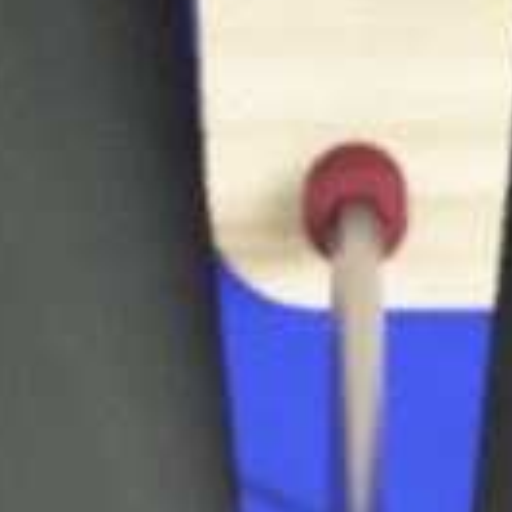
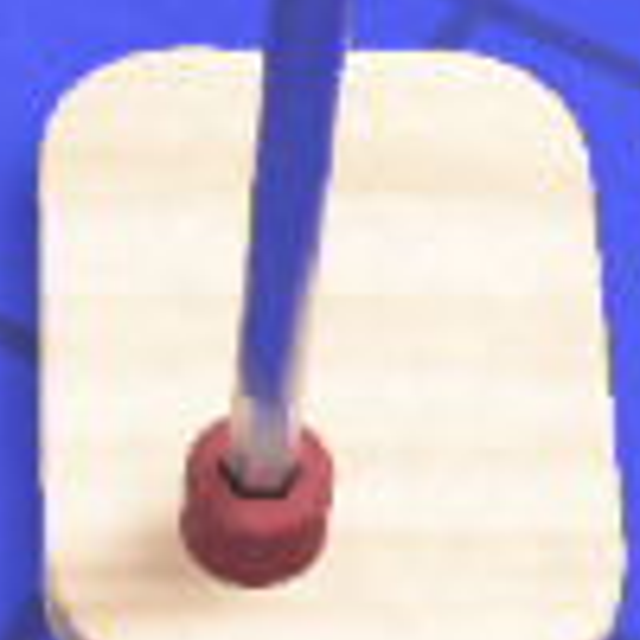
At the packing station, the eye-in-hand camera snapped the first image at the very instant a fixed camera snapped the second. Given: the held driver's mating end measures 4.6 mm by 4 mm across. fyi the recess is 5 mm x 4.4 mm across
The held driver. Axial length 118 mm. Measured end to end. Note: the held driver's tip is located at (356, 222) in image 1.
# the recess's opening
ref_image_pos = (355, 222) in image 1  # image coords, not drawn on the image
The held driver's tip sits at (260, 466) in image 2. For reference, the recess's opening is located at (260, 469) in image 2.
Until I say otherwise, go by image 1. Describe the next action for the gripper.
It's lined up and straight, so guide it straight in.
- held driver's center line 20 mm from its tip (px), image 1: (356, 328)
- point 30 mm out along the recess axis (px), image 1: (356, 388)
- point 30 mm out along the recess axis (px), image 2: (292, 172)
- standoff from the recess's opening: 0 mm
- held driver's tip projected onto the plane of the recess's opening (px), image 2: (260, 468)
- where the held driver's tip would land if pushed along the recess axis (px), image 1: (356, 221)
